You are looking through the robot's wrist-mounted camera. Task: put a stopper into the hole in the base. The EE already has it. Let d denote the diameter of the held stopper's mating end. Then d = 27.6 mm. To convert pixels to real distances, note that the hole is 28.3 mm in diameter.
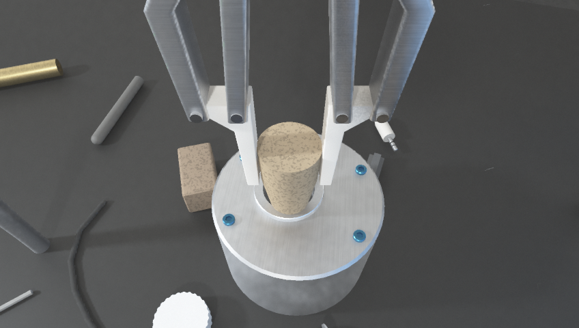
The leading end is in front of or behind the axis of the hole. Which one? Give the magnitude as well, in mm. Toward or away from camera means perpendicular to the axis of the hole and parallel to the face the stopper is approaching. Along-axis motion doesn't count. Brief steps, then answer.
Leading end at (289, 197), hole at (288, 187)
Gap along the axis ≈ 0.4 mm
Pushed straight in, it lands at (289, 197)
Its miss has a component of 10.3 px toward the viewer
Scale that way ≈ 1.57 px/mm
Offset = 10.3 / 1.57 = 6.6 mm
Answer: In front, 6.6 mm
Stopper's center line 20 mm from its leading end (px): (289, 175)
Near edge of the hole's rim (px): (288, 210)
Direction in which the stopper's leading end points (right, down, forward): [0.00, 0.61, 0.80]
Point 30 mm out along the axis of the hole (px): (289, 153)
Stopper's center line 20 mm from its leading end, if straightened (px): (289, 176)
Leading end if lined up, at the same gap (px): (288, 187)
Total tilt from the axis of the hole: 1°
